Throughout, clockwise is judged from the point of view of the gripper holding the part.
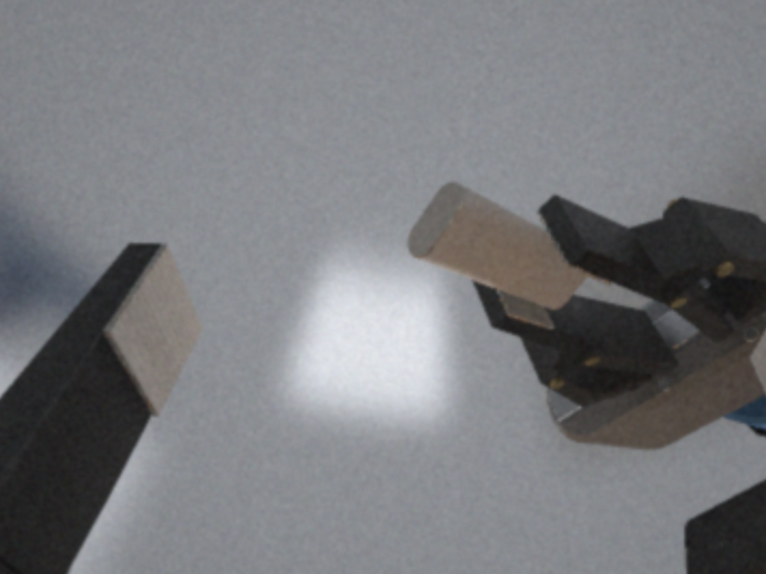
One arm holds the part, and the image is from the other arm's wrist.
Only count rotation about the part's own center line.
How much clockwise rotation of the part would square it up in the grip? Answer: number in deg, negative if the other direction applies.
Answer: -15
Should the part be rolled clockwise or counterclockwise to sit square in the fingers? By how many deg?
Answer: Counterclockwise, 15°
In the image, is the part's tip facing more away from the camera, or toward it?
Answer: Toward
